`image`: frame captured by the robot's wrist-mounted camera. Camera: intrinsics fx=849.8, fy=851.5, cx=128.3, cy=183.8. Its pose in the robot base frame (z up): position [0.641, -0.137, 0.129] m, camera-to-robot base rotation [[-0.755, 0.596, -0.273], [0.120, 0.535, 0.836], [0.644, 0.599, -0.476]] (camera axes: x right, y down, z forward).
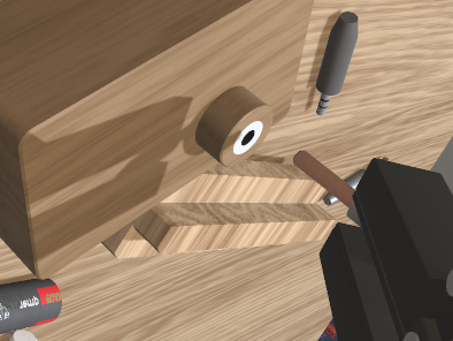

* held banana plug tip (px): (297,155)
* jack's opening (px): (247,137)
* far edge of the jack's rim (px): (251,140)
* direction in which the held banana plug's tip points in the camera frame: [-0.64, -0.60, 0.48]
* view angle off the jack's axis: 66°
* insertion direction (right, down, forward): [-0.64, -0.60, 0.48]
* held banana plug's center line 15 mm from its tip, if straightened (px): (347,195)
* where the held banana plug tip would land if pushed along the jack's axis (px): (255,122)

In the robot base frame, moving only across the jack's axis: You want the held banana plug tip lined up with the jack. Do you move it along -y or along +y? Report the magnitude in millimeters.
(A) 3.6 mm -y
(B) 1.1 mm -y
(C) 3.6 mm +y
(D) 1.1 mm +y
C

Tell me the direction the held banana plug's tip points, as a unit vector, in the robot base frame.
[0.00, 0.00, -1.00]

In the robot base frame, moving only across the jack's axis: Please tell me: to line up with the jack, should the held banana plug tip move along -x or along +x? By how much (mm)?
+x, 2.5 mm

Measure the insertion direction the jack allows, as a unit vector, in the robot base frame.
[0.00, 0.00, -1.00]

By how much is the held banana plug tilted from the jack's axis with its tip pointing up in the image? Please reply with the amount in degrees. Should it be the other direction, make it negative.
0
